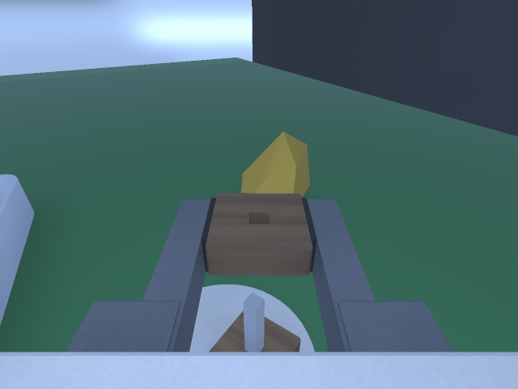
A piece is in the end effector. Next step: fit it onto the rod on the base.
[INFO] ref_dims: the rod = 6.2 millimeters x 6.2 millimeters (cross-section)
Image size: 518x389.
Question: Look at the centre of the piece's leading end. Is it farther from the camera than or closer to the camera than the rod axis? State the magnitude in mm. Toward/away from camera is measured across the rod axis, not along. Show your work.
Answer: Lower end at [258, 242], rod at [253, 301]
Gap along the axis ≈ 28.1 mm
Pushed straight on, it lands at [258, 294]
Its miss has a component of 6.1 px farther from the camera
Scale that way ≈ 2.07 px/mm
Offset = 6.1 / 2.07 = 2.9 mm
Answer: farther, 2.9 mm
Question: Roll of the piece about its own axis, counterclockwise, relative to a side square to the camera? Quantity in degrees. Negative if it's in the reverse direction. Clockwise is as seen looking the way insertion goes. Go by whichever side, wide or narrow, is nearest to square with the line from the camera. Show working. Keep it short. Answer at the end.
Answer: Across its lower end, its midline runs from [214, 241] to [303, 242]
Square to the camera, that would run from [214, 241] to [303, 242]
So it's rolled about 0°
Answer: 0
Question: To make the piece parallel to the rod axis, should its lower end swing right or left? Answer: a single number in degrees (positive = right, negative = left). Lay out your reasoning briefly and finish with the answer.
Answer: Lower end at [258, 242]
10 mm back along its center line: [259, 219]
If it were straight, that would be at [258, 219]
The difference has a component of 0.1 px right
At about 2.97 px/mm, that's 0.1 / 2.97 = 0.0 mm
Its back end leans asin(0.0 / 10) = 0° that way
Answer: 0
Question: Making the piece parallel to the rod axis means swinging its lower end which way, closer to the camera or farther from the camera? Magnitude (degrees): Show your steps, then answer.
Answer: If it were straight, the piece would be seen about 49° from end-on
It's seen about 49° from end-on
Its back end leans 49 - 49 = 0°
Answer: 0 deg
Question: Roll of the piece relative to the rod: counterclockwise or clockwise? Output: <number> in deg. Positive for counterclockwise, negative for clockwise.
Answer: 34
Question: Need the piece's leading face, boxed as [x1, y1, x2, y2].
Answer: [207, 215, 310, 276]
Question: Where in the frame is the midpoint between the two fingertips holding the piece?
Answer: [259, 213]
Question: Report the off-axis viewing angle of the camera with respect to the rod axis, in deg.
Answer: 38 deg
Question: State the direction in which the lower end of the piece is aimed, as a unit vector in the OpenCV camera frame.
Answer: [0.00, 0.85, 0.53]
